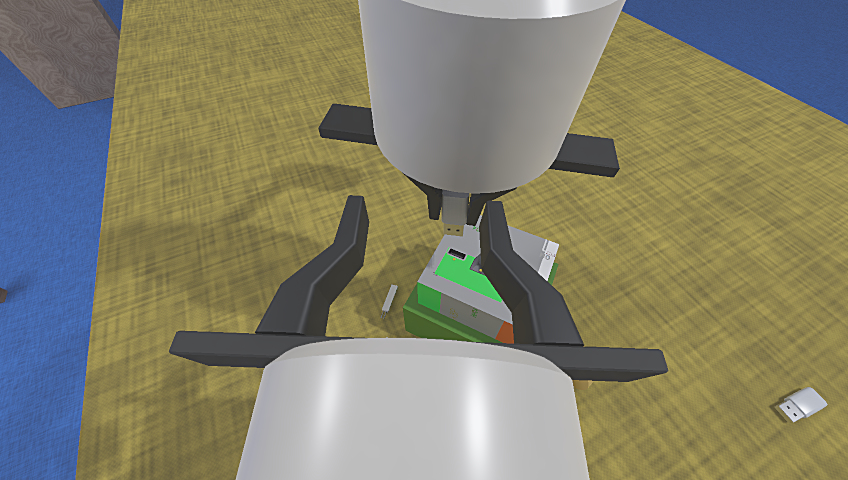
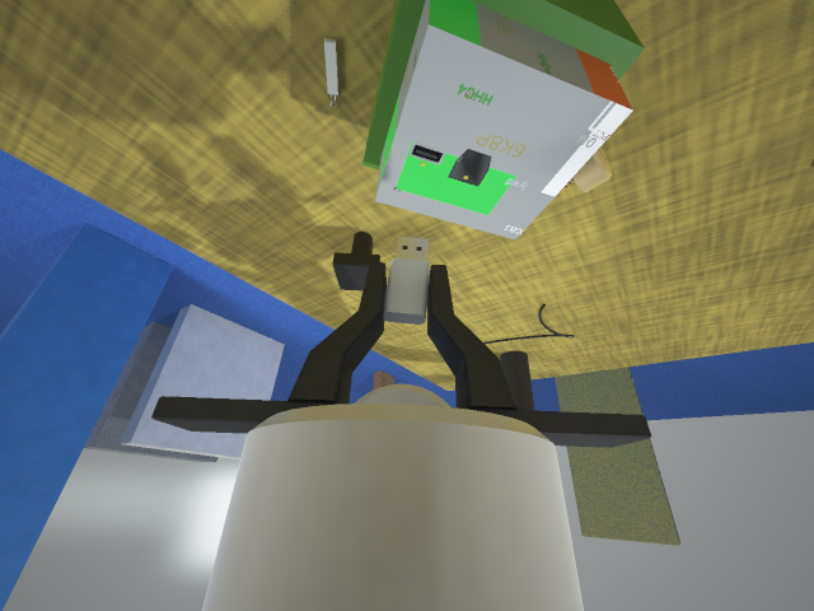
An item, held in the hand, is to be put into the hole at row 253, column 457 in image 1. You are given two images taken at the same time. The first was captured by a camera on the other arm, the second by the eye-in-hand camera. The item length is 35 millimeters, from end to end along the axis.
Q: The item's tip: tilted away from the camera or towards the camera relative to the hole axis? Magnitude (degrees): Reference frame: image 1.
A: towards, 0.8°
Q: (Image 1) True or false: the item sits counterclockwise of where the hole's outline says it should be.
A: True.
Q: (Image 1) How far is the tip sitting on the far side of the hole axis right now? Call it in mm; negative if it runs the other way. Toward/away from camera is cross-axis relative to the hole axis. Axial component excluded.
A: -10.8
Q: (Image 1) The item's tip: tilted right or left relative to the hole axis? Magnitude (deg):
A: right, 2.4°
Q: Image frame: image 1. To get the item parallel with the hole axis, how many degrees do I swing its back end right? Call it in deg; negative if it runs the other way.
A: 2.4
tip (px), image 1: (453, 232)
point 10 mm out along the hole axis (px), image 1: (458, 246)
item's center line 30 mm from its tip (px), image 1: (455, 198)
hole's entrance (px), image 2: (427, 153)
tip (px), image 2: (413, 240)
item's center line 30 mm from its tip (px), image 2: (405, 306)
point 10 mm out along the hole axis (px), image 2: (426, 169)
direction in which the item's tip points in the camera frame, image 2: [0.10, -0.85, 0.51]
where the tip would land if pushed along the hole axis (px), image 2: (416, 174)
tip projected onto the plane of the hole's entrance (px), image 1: (449, 265)
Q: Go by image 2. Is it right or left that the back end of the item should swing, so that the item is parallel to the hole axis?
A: right
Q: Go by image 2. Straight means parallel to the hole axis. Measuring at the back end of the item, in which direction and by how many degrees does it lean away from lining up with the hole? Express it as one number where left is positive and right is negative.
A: +2.4°
